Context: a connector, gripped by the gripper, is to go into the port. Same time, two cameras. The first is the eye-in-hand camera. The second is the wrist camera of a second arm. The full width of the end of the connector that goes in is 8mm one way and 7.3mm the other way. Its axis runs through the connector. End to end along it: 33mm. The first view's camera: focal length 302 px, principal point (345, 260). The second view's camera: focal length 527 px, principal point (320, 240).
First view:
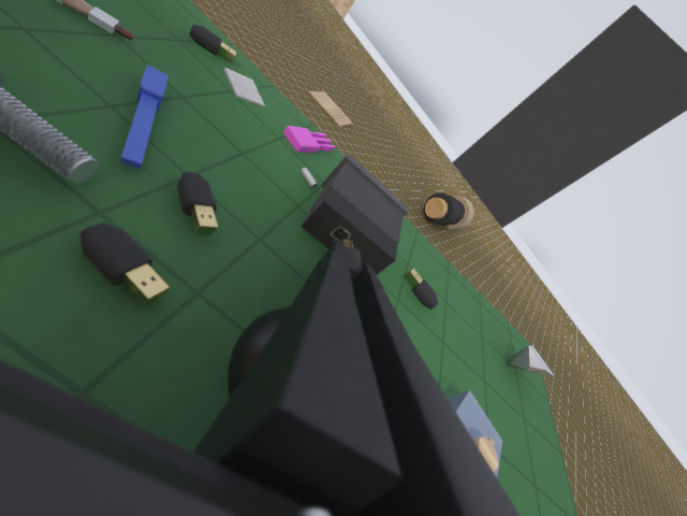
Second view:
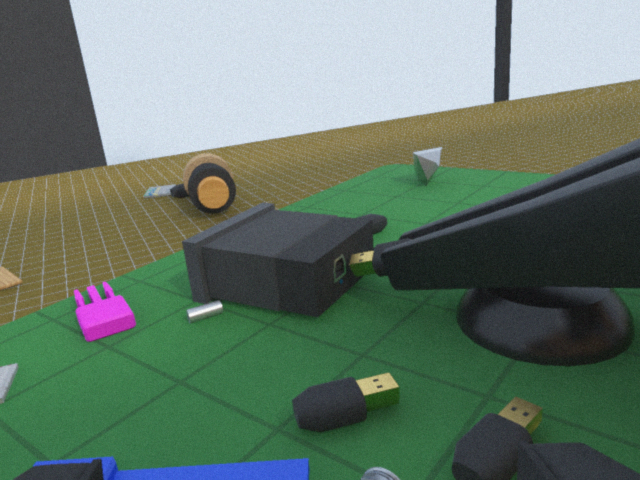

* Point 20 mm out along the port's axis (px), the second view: (381, 273)

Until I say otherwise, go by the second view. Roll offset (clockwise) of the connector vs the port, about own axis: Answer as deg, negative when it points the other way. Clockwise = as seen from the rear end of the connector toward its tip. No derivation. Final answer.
-27
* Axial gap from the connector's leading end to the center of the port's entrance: 4.0 mm
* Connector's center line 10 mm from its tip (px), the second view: (373, 261)
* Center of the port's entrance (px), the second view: (339, 267)
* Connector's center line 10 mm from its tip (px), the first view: (346, 252)
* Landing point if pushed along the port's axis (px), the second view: (345, 263)
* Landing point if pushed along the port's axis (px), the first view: (347, 241)

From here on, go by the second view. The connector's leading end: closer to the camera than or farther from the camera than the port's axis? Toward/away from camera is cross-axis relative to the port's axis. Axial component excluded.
Farther

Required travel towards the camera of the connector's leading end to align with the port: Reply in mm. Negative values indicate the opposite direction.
+5.5

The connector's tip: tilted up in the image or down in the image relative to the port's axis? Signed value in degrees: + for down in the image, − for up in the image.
+16

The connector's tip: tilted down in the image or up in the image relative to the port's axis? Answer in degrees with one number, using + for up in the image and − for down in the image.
-16
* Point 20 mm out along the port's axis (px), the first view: (332, 254)
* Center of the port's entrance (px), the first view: (340, 234)
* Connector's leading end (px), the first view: (346, 244)
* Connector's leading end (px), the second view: (353, 264)

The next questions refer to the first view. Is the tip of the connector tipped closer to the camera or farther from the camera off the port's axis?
Farther

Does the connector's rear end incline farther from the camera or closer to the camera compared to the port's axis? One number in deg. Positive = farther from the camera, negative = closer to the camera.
-12

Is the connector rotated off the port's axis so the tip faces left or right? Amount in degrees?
Left, 10°

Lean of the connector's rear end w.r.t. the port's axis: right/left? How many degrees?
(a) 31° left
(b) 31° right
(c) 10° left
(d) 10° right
d
